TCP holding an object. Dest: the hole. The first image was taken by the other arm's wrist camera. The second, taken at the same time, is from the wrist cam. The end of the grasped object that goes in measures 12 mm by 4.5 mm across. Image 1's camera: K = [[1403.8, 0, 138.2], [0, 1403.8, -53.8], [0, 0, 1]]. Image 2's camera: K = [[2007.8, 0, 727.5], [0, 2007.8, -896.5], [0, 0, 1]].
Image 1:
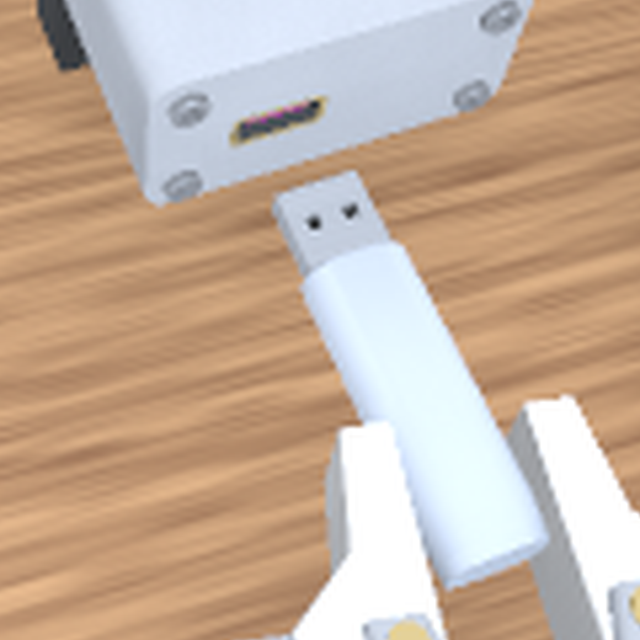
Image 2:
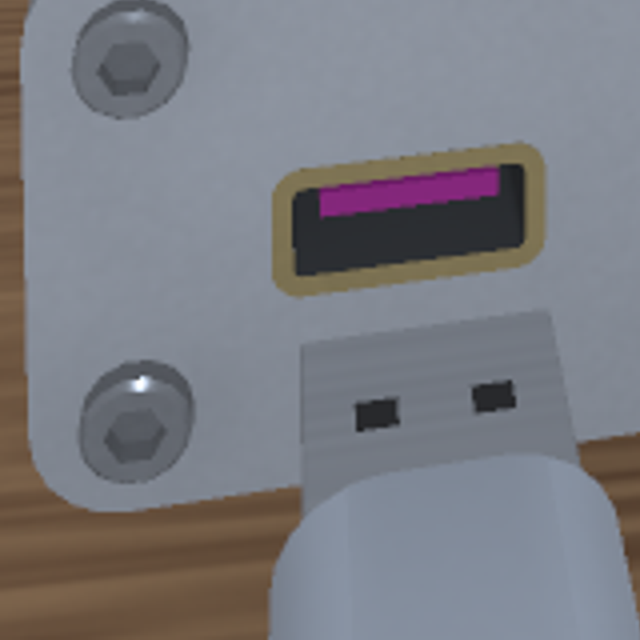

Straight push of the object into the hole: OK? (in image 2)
Yes. It's lined up and straight, so push it straight in.
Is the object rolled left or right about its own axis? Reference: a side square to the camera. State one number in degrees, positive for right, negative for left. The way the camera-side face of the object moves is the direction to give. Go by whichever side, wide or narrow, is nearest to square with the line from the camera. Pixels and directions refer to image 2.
5
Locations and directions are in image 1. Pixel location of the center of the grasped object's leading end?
(313, 189)
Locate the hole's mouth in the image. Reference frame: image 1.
(278, 120)
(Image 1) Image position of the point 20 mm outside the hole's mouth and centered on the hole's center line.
(338, 242)
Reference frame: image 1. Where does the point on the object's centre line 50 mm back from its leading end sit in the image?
(492, 552)
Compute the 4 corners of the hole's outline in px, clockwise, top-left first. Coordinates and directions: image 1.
(239, 123), (320, 99), (316, 118), (236, 142)
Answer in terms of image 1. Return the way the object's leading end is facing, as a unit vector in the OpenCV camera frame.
[-0.34, -0.73, 0.59]
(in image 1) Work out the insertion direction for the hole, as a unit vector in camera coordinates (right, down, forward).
[-0.34, -0.73, 0.59]
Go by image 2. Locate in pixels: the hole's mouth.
(410, 218)
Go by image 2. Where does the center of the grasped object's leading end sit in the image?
(426, 366)
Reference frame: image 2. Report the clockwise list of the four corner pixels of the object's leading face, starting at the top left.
(299, 339), (550, 304), (550, 391), (300, 429)
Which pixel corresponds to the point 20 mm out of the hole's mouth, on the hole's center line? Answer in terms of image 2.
(438, 498)
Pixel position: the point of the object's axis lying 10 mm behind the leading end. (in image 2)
(443, 524)
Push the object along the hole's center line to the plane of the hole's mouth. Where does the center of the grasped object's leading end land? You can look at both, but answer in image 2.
(411, 217)
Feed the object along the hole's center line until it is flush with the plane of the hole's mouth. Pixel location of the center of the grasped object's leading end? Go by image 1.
(279, 120)
